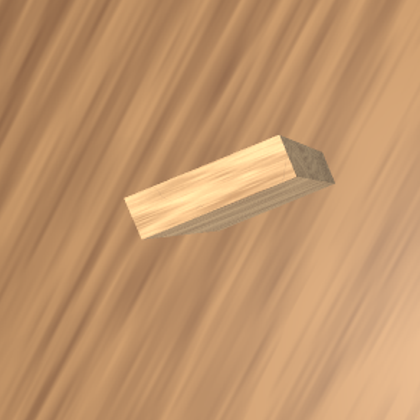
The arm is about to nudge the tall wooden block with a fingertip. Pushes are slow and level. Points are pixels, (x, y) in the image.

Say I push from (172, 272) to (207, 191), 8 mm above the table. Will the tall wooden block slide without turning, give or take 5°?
No.
